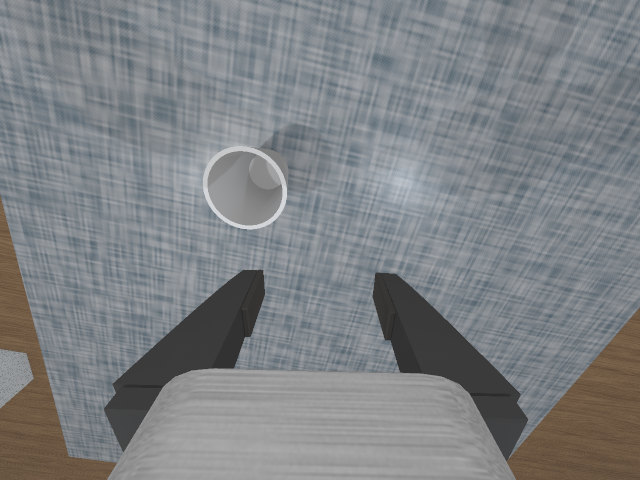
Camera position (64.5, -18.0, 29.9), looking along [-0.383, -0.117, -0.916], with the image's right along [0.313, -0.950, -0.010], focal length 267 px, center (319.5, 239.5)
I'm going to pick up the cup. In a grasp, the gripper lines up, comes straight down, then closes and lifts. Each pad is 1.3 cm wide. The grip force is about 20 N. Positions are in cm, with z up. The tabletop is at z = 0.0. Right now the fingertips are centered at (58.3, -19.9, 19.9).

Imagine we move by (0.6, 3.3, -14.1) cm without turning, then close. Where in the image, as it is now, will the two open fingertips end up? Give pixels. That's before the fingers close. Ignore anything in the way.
(261, 180) and (315, 182)

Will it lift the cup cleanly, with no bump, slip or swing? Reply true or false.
true
